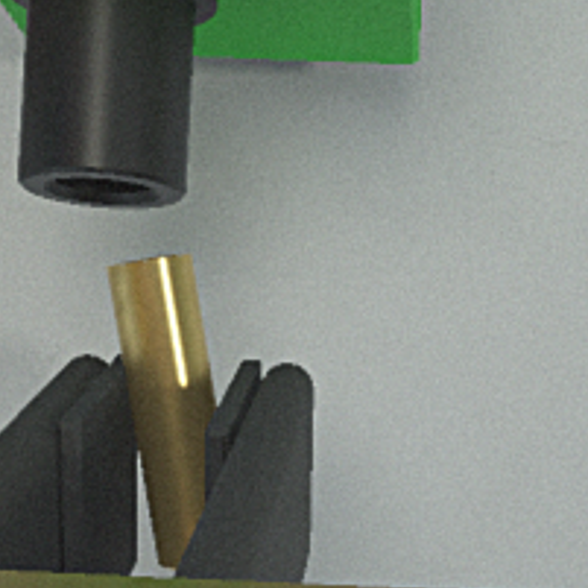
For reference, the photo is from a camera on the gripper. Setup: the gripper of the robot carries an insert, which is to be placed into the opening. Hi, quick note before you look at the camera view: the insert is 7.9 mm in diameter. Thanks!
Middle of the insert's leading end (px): (148, 259)
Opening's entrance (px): (102, 191)
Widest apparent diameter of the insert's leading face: 87 px
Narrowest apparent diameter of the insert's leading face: 3 px
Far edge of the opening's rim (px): (102, 201)
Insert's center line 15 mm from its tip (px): (176, 421)
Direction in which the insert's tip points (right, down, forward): [-0.14, -0.97, -0.19]
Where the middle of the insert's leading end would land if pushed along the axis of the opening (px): (152, 194)
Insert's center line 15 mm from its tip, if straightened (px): (140, 423)
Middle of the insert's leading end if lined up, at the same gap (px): (98, 256)
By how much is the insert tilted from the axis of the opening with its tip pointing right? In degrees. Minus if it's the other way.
-13
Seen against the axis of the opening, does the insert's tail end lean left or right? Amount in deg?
13 deg right
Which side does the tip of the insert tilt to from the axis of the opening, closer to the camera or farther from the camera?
Closer
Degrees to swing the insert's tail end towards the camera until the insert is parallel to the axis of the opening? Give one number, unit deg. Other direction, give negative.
12
